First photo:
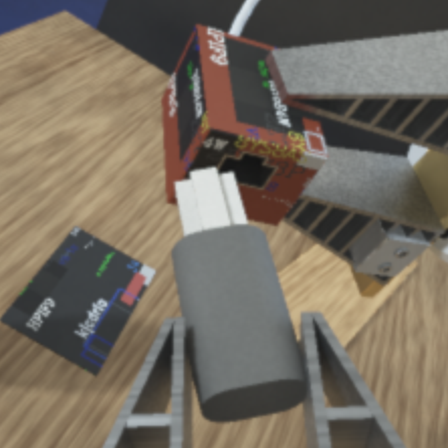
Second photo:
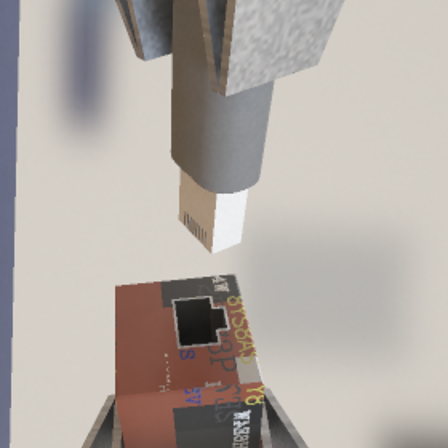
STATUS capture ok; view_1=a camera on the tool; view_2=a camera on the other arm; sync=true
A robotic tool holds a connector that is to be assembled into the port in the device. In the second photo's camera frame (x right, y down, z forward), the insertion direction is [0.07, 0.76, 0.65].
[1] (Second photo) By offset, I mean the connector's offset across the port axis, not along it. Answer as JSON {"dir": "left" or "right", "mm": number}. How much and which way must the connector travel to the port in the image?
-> {"dir": "left", "mm": 3.1}
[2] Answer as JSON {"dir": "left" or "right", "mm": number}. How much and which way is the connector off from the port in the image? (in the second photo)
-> {"dir": "right", "mm": 3.1}
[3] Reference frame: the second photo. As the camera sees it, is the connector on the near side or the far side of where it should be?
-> the far side
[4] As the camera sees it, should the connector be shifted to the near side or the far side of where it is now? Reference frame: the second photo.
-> the near side
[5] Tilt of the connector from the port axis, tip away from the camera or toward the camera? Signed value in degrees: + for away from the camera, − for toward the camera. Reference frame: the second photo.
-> 4
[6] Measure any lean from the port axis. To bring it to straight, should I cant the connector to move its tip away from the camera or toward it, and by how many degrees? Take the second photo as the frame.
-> Tip toward the camera, 4°
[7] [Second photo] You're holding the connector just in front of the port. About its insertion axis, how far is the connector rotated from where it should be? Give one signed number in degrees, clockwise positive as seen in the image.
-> -26°
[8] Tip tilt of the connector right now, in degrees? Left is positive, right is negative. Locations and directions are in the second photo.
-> +4°
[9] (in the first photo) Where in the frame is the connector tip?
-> [204, 187]
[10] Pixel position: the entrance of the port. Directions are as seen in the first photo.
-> [244, 172]
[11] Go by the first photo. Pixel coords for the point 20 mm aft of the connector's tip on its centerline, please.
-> [223, 268]
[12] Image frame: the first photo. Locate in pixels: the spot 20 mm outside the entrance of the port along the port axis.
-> [255, 245]
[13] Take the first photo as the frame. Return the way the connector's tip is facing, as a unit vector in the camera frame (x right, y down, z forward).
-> [-0.16, -0.69, 0.71]
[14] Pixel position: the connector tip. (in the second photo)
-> [208, 231]
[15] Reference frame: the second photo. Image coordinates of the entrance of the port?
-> [195, 321]
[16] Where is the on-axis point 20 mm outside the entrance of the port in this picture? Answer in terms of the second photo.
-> [191, 237]
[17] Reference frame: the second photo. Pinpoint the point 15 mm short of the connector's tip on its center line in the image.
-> [214, 166]
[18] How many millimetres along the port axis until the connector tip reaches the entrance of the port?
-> 11.6 mm
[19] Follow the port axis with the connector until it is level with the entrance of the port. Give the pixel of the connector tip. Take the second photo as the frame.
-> [209, 276]
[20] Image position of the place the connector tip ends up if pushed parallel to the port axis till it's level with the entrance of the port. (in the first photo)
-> [200, 147]
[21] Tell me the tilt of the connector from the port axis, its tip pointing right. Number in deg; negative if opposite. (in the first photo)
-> -6
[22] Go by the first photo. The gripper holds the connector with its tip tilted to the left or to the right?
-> The tip is tilted to the left.
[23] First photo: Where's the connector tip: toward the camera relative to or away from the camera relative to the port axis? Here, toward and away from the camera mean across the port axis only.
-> toward
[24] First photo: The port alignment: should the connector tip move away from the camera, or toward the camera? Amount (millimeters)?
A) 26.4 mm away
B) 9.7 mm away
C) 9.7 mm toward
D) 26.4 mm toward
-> B
